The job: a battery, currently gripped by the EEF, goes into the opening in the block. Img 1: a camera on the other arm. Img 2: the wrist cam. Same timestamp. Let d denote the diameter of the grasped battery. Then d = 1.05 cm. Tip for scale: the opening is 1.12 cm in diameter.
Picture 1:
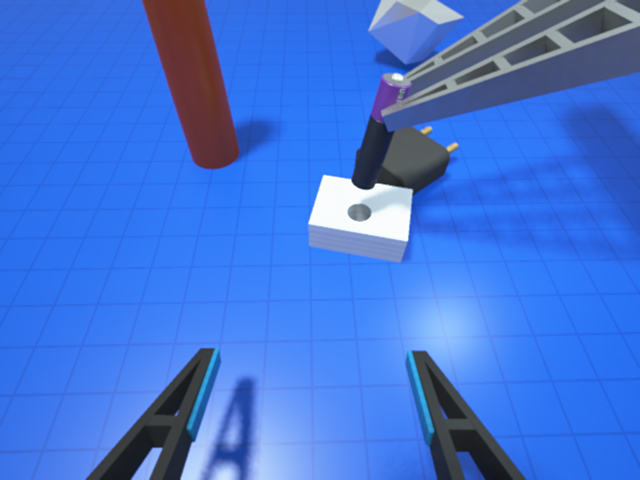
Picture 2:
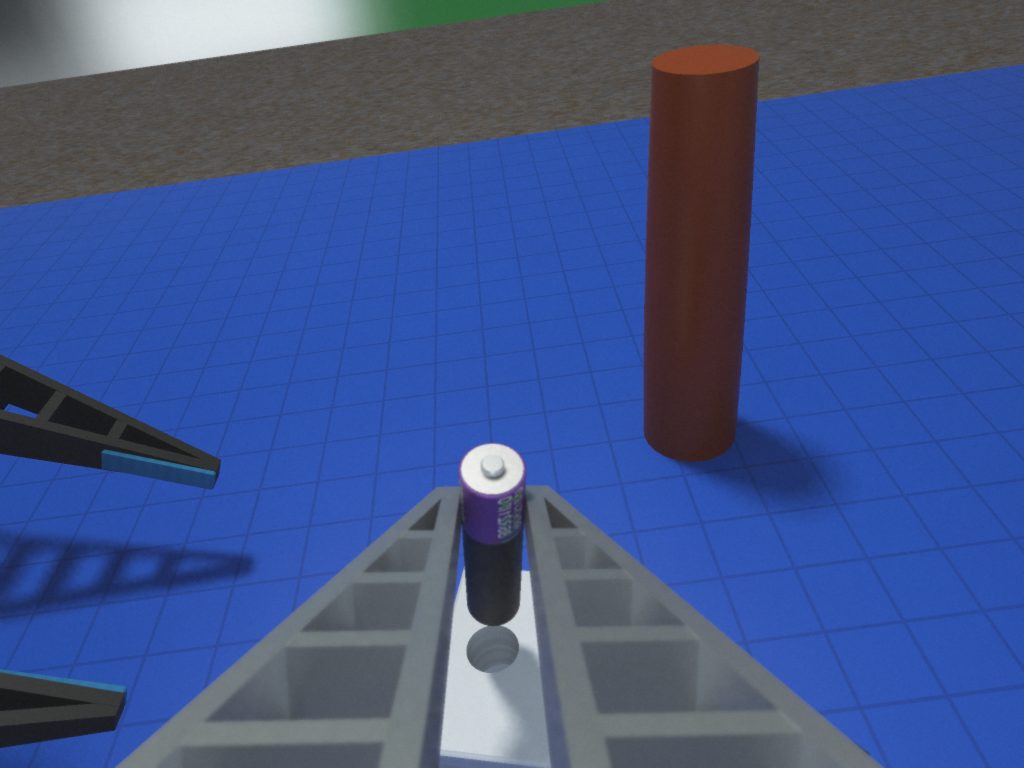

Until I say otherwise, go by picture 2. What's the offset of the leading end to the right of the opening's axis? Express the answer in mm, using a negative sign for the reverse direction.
+2.2
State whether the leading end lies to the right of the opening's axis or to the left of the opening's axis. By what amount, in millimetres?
2.2 mm right
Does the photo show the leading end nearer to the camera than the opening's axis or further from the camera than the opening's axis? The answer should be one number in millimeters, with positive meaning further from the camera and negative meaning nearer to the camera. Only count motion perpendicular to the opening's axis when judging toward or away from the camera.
-0.5
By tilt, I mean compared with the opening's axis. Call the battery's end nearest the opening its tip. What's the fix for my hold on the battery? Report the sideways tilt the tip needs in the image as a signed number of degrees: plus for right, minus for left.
5°
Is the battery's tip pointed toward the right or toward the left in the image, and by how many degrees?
Toward the left, 5°
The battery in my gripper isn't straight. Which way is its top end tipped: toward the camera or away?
Toward the camera.
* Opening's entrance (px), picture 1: [359, 212]
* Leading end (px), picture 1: [362, 183]
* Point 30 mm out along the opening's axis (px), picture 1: [366, 160]
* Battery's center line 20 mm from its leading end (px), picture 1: [376, 141]
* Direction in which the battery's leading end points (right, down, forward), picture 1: [-0.18, 0.69, 0.71]
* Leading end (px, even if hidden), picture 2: [493, 601]
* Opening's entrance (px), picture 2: [492, 648]
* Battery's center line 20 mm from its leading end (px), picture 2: [493, 549]
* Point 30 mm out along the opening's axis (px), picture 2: [471, 556]
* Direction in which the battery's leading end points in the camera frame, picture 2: [-0.01, 0.68, 0.73]
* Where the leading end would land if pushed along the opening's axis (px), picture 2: [503, 647]
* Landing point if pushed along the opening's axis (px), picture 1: [359, 208]
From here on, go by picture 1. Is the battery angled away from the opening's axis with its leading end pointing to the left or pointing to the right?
Left
